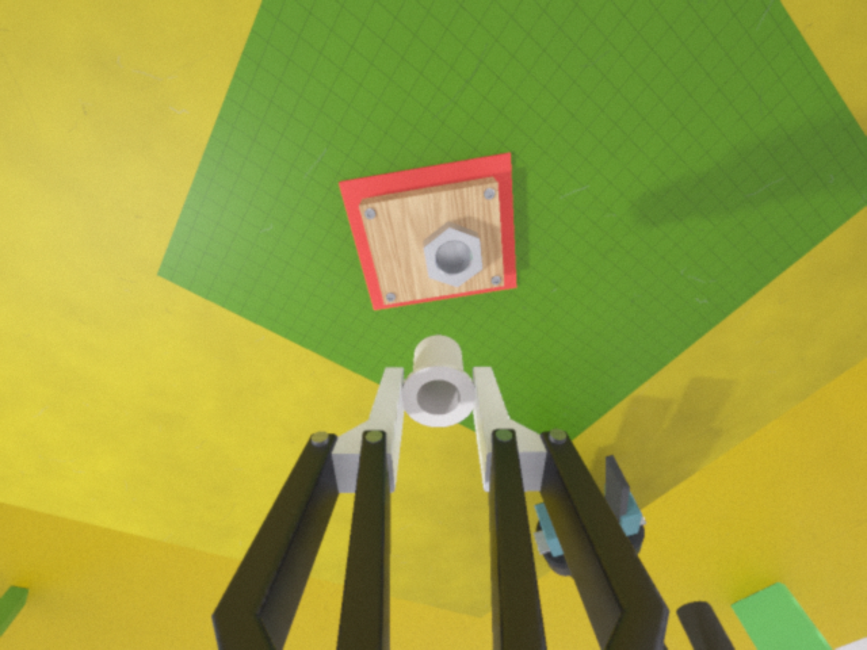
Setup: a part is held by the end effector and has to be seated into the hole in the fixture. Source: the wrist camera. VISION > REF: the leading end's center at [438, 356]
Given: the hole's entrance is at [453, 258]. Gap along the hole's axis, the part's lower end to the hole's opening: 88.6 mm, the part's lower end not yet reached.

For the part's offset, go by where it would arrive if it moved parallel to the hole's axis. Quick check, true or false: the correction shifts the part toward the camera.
True

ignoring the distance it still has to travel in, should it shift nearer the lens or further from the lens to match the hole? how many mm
nearer the lens, 5.9 mm

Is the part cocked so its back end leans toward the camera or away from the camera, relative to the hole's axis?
Toward

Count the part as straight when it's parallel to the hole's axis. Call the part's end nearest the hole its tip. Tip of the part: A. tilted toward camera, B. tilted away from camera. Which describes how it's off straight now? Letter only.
B

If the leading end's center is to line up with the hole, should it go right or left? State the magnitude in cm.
Right, 1.51 cm
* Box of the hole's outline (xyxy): [436, 241, 471, 275]
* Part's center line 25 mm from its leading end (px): [438, 391]
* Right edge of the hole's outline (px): [471, 256]
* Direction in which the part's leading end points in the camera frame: [-0.01, -0.47, 0.88]
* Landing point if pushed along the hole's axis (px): [430, 271]
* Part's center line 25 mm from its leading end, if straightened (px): [441, 395]
